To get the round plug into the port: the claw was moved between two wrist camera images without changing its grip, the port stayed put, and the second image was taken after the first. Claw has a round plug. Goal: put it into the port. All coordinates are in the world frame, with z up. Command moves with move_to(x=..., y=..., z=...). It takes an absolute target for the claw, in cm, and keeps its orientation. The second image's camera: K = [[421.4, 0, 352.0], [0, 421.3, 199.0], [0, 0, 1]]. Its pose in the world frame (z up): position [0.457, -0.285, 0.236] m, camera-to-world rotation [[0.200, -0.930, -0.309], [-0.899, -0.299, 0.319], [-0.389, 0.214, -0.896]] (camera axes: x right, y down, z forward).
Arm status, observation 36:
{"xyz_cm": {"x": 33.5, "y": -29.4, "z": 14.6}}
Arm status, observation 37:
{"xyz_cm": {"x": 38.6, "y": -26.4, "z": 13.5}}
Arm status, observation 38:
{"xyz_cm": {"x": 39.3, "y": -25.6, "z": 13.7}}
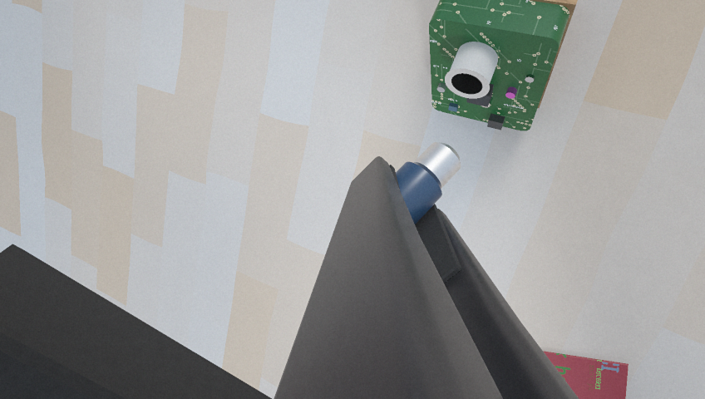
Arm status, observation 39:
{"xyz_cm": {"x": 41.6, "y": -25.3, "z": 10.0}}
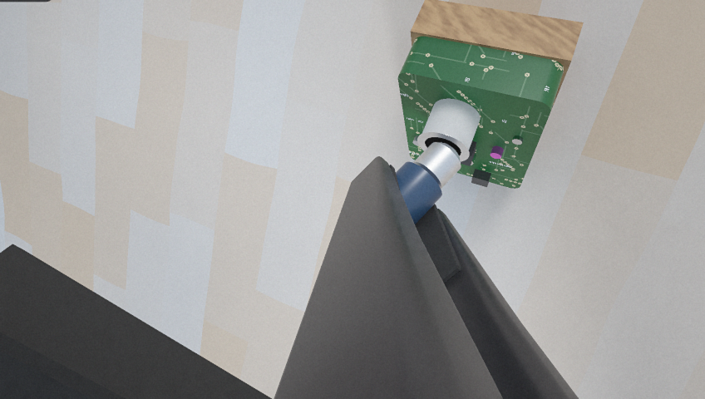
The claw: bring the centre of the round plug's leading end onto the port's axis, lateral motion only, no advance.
move_to(x=41.4, y=-25.0, z=9.7)
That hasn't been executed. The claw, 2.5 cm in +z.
move_to(x=41.6, y=-25.3, z=12.5)
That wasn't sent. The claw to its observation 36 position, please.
move_to(x=33.5, y=-29.4, z=14.6)
